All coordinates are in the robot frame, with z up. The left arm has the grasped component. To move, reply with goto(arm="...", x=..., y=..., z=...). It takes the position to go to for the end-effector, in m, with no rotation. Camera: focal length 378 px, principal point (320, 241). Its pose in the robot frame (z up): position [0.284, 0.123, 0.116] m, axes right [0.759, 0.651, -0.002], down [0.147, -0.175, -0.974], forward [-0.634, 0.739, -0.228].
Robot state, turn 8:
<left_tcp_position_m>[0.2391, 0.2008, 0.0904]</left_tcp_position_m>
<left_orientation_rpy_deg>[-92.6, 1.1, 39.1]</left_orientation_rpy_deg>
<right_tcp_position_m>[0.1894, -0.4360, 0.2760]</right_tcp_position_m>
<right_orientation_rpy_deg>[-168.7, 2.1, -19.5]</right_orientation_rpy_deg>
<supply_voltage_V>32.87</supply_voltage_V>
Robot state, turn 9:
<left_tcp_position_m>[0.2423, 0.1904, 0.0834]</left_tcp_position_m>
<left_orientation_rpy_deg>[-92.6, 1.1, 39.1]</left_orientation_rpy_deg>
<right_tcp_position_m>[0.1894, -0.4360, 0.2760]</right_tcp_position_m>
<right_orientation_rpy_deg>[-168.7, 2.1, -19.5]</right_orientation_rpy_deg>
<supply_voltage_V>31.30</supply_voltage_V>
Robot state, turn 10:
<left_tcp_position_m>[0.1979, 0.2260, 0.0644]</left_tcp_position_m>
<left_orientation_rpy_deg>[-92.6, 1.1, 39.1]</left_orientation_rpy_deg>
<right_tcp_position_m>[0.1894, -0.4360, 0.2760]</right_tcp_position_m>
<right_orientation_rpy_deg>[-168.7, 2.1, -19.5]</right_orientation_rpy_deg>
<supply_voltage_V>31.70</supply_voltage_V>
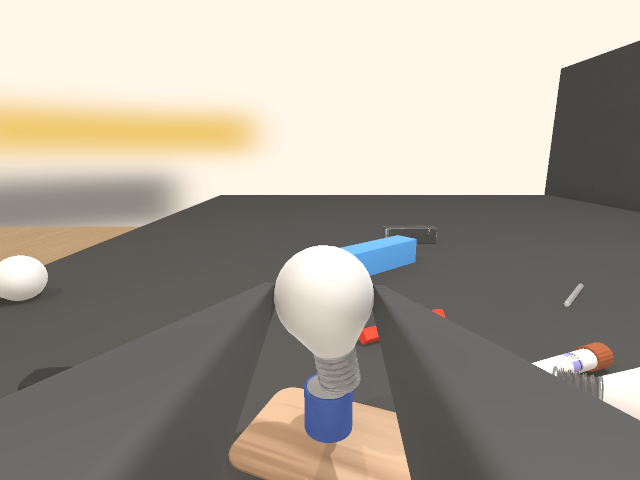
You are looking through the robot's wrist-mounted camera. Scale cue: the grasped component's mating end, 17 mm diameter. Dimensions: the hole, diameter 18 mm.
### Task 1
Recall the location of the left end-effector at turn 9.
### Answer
[0.2423, 0.1904, 0.0834]
